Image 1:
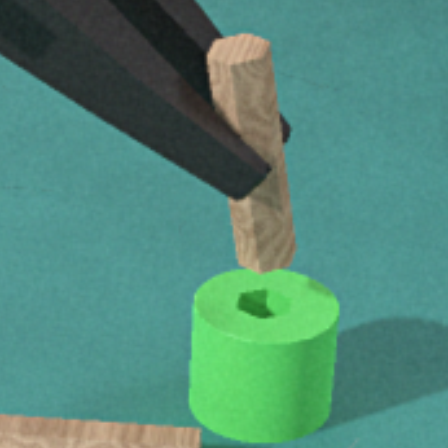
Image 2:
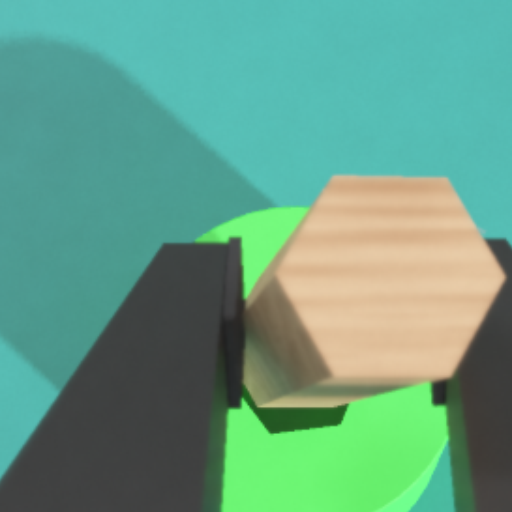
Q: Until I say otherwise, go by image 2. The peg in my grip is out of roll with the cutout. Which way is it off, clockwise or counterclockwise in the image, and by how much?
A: Clockwise, by 6.9°.
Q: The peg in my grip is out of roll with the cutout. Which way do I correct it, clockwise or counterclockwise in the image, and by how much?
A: Counterclockwise, by 6.9°.
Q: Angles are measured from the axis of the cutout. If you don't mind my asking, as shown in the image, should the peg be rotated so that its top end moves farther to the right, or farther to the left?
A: Its top end should move 7.4° farther to the left.
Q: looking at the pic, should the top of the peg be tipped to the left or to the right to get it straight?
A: left
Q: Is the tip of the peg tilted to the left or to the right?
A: The tip is tilted to the left.
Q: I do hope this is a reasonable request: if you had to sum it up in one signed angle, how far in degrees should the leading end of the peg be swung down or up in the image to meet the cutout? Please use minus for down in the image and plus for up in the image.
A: -8.5°
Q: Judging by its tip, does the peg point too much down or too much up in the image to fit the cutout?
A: up
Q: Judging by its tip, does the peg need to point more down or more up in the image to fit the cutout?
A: down
